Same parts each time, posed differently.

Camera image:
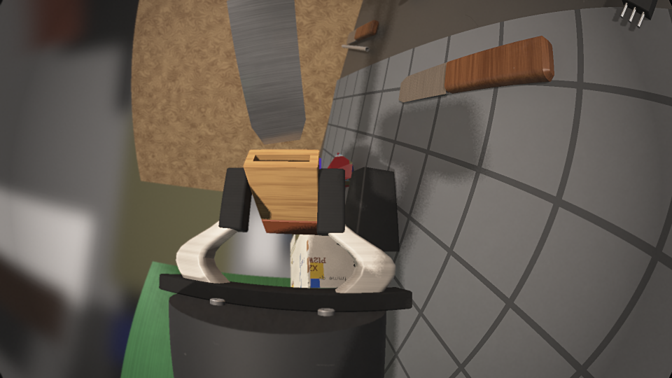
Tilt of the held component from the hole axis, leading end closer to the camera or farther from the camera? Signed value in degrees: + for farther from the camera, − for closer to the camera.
-5
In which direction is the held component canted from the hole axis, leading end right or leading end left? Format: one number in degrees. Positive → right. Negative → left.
3
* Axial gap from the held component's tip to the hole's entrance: 3.9 mm

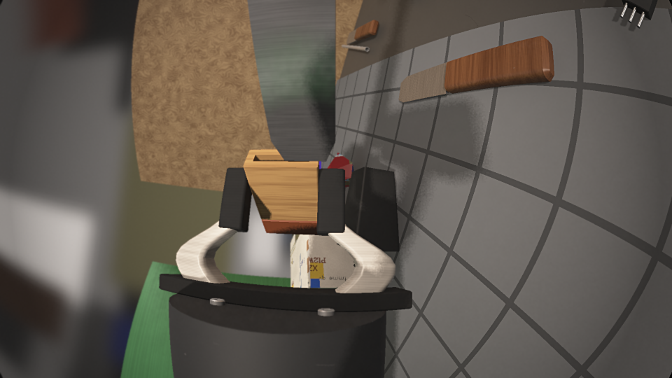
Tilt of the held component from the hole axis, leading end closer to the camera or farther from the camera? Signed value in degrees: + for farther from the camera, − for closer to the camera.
0
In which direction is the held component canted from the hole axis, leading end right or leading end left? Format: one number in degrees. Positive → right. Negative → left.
2
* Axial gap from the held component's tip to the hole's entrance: 5.9 mm

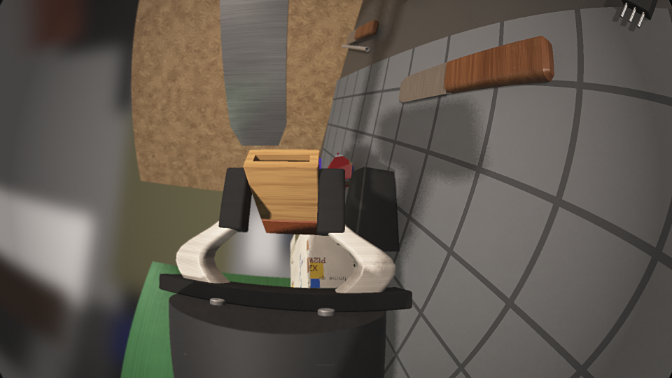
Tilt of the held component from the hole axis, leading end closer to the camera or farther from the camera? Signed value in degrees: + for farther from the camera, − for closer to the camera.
-4
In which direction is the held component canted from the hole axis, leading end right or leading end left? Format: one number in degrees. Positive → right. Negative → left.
-5
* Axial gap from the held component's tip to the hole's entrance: 5.8 mm

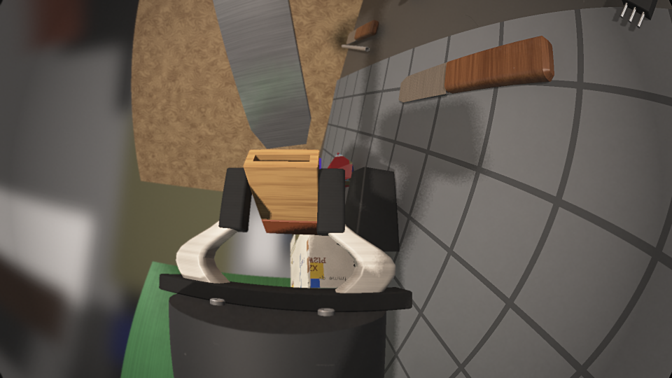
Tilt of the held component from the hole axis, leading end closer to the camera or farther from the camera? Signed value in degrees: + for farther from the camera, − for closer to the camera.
-6
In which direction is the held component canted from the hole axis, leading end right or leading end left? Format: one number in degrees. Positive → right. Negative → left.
7
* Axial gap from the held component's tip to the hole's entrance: 8.5 mm

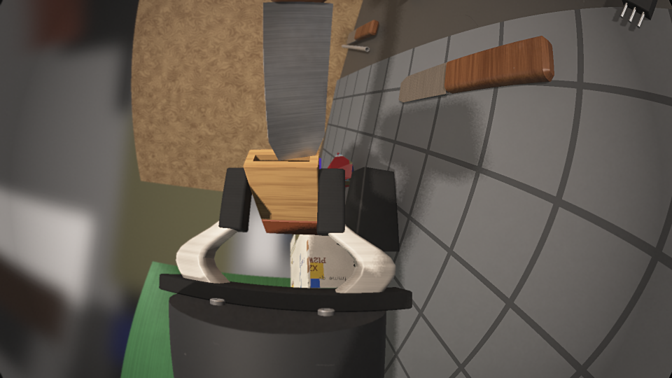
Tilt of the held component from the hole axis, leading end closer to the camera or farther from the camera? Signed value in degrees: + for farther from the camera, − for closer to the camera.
-6
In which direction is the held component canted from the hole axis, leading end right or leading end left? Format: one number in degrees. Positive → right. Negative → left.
-4
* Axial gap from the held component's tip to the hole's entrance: 0.7 mm

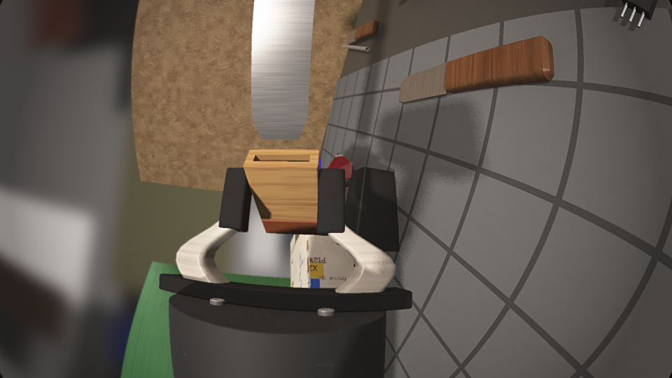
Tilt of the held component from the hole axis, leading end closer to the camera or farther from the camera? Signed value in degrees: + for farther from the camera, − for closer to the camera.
-18
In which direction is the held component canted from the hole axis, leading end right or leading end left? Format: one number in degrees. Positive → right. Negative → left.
-7
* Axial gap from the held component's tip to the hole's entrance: 6.9 mm

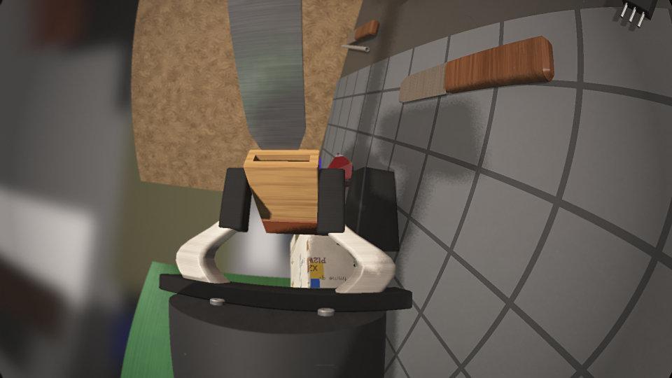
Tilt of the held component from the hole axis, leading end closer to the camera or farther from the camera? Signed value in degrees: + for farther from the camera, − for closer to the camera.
0
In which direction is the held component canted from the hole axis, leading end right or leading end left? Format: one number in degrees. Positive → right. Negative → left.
0
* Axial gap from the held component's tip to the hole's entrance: 4.0 mm

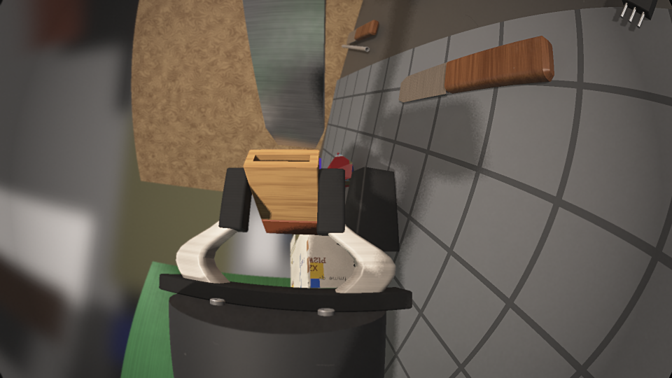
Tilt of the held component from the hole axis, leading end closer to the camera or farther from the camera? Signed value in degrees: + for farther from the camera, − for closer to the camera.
8
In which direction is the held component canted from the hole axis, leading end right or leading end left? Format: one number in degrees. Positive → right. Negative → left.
2
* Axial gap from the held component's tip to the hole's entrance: 5.4 mm
